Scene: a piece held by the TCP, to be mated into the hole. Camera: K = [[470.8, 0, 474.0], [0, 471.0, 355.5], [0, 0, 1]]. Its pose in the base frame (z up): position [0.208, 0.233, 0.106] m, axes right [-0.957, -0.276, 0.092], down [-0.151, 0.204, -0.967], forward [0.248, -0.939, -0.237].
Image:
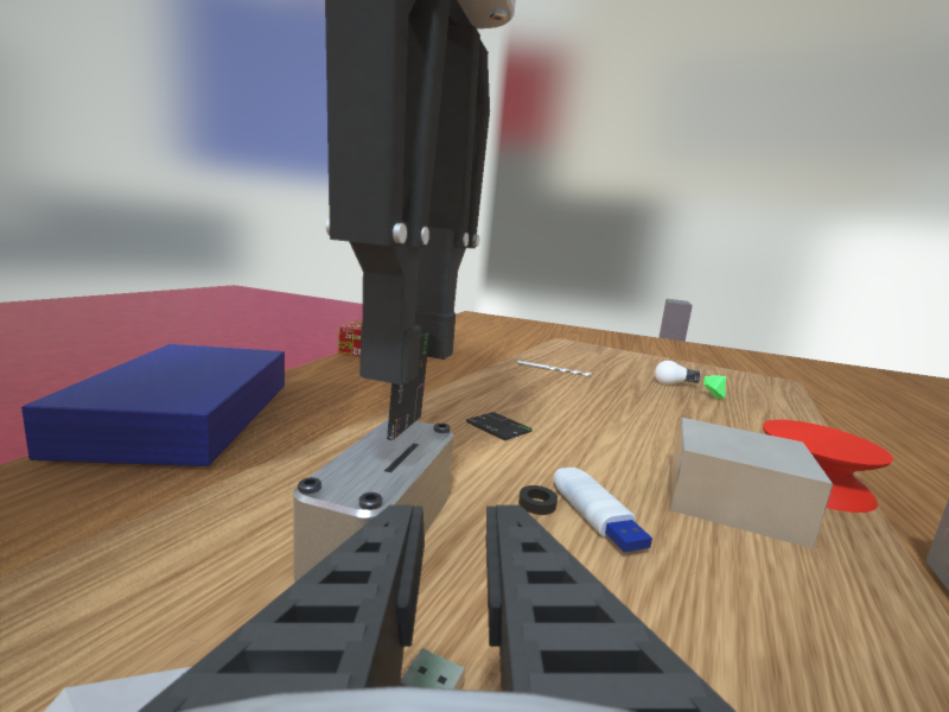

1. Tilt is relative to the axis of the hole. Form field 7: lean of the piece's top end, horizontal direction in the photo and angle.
Right, 2°

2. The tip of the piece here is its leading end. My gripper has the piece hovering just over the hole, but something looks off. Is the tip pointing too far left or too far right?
Too far left.

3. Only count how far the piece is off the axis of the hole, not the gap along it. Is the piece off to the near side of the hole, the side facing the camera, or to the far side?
near

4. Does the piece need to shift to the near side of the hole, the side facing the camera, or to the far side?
far

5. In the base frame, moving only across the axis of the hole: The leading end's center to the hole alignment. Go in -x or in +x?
+x

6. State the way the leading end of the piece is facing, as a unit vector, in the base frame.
[0.03, 0.01, -1.00]

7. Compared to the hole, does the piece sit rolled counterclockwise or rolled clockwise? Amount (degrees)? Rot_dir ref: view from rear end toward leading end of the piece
0°

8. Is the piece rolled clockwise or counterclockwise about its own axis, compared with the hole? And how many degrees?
0°

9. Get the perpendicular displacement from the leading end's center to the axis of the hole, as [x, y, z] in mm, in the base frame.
[0.7, -1.4, 0.0]

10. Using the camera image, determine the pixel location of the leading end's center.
(405,427)

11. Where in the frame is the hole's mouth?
(402,456)

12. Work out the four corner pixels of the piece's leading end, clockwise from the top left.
(386,439), (415,416), (421,417), (392,441)

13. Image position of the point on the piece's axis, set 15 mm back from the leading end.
(409,386)

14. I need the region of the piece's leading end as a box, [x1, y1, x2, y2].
[386, 416, 421, 441]

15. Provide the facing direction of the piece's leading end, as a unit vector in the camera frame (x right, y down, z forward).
[-0.12, 0.96, 0.23]

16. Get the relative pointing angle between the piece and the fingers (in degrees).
2°

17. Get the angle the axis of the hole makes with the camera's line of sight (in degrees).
64°

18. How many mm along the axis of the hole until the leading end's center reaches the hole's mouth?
12 mm

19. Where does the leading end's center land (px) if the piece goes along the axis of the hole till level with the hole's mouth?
(403,458)
